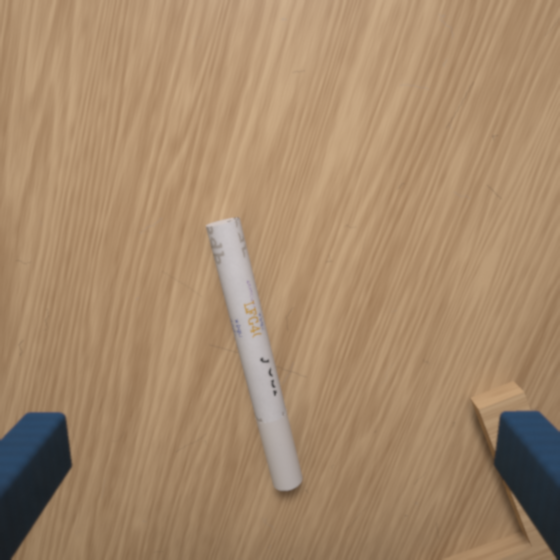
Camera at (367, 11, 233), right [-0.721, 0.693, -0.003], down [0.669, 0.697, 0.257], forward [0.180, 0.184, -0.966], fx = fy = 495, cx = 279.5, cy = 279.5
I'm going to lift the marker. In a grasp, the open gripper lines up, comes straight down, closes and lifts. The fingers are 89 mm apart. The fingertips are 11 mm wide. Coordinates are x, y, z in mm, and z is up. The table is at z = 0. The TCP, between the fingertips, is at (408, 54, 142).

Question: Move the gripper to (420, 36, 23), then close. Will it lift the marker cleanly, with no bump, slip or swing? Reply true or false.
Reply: false

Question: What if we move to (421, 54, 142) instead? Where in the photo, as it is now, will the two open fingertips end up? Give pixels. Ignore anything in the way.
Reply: (32, 476) and (447, 475)

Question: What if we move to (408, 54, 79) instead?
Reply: (148, 332) and (416, 331)
